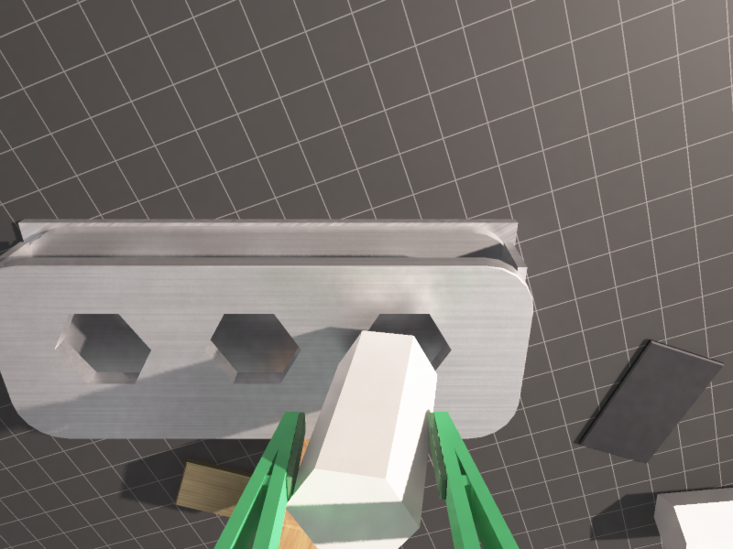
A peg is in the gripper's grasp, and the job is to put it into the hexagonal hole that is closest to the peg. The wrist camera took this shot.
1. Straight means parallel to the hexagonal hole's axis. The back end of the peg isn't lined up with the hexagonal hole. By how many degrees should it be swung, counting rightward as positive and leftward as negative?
+10°
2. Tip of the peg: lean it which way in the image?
Left
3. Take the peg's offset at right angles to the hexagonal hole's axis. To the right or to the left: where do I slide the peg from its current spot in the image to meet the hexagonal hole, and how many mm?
To the right, 5.7 mm
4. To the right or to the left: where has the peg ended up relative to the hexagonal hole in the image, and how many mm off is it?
To the left, 5.7 mm
